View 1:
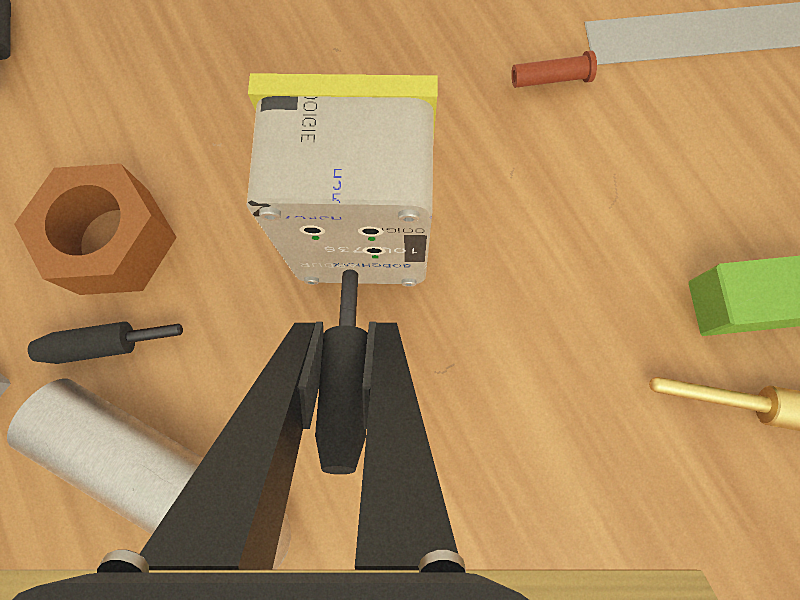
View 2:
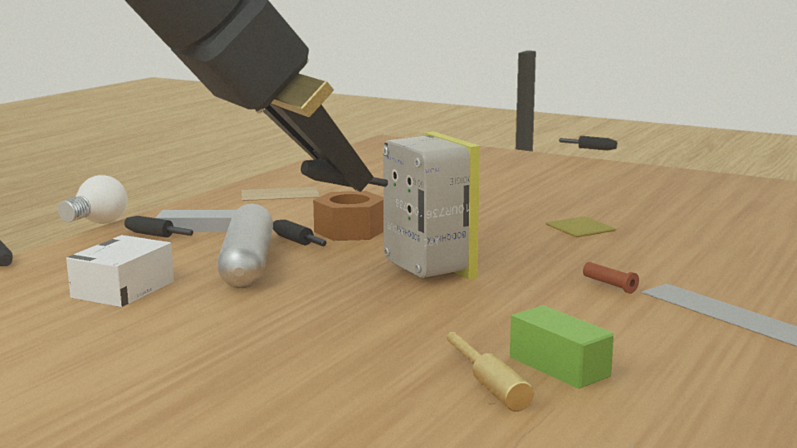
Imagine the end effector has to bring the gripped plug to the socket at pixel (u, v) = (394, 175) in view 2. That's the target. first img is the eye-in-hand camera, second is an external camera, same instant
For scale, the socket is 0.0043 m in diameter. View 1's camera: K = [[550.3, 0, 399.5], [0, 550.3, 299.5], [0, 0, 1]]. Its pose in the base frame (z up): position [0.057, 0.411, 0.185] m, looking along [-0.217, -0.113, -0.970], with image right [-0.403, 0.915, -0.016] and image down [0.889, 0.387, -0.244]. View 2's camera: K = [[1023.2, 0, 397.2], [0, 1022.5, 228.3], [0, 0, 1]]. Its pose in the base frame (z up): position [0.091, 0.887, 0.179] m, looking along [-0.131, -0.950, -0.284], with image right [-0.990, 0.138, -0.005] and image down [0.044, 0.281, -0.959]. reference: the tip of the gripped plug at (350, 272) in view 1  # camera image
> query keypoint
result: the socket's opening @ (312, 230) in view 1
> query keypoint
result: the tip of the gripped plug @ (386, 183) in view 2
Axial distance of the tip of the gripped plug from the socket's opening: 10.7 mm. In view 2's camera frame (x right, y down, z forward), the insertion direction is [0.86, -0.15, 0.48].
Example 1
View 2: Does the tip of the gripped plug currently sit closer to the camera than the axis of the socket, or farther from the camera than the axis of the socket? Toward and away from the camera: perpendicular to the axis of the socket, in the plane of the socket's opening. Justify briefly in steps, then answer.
View 2: tip at (386, 183), socket at (394, 175)
View 1: tip at (350, 272), socket at (312, 230)
Let g be the gap along the axis, d the offset away from view 2's camera, and s the offset downward in view 2
s ≈ 3.5 mm
In view 2 it looks 4.7 mm out along the axis: 0.87 g + 0.49 d = 4.7
In view 1 it looks 10.1 mm across the axis (right is positive): -0.89 d + 0.45 s = 10.1
Solving: g = 10.8 mm, d = -9.6 mm
So: Closer
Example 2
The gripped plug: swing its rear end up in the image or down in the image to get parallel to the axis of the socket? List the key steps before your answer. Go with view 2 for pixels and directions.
Tip at (386, 183)
30 mm back along its center line: (337, 173)
If it were straight, that would be at (334, 190)
The difference has a component of 16.6 px up in the image
At about 2.01 px/mm, that's 16.6 / 2.01 = 8.3 mm
Its rear end leans asin(8.3 / 30) = 16° that way, so its tip points down in the image
So: Down
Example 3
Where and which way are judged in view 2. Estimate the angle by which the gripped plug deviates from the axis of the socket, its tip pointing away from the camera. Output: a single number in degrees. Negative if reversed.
6
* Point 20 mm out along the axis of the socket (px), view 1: (307, 306)
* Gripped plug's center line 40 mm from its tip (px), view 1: (341, 428)
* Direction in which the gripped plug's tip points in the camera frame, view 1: [0.00, -0.86, 0.52]
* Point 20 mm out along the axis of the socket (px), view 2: (361, 180)
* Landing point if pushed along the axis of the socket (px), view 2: (404, 180)
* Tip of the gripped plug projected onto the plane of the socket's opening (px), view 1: (352, 232)
